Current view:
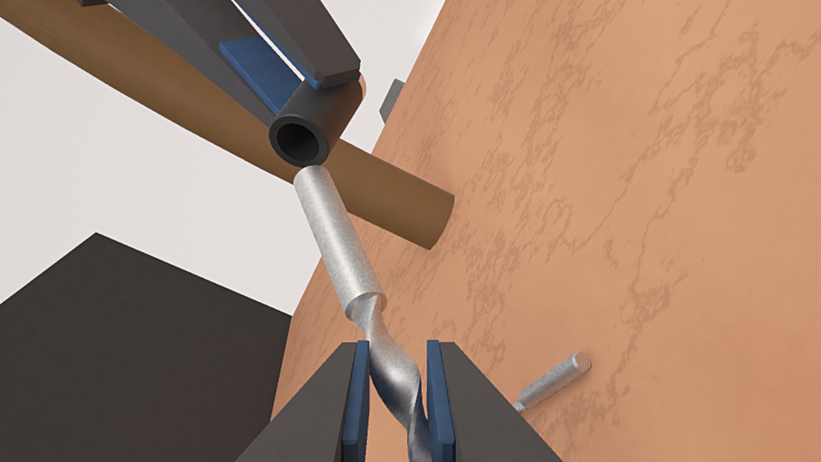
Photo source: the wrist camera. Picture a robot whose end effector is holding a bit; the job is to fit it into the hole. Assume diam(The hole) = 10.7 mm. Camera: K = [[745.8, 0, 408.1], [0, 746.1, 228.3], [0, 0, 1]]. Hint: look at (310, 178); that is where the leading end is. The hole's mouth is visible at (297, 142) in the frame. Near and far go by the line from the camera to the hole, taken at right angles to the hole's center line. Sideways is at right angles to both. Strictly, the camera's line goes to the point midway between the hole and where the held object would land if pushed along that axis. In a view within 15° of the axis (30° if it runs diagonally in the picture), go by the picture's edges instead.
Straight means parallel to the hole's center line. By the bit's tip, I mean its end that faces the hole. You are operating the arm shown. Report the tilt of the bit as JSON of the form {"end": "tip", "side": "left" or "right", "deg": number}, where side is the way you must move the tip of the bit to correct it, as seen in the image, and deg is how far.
{"end": "tip", "side": "right", "deg": 32}
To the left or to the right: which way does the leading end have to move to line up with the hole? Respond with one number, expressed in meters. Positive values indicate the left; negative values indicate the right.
0.007
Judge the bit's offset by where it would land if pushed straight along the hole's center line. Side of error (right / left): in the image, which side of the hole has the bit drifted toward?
Right
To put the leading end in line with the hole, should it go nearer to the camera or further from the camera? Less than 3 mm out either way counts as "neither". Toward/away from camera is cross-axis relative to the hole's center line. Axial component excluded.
nearer
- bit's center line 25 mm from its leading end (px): (341, 248)
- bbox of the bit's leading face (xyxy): [296, 166, 325, 189]
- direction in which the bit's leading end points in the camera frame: [-0.35, -0.66, 0.67]
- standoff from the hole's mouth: 0.002 m
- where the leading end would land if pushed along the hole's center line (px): (314, 172)
